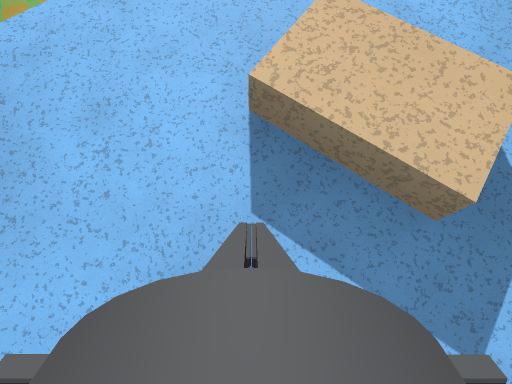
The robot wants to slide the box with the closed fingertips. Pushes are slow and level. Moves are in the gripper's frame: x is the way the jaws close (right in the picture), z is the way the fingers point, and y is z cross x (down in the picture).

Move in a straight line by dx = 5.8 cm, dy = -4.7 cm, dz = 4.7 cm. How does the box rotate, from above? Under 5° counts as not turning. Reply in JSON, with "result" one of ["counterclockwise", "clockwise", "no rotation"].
{"result": "no rotation"}
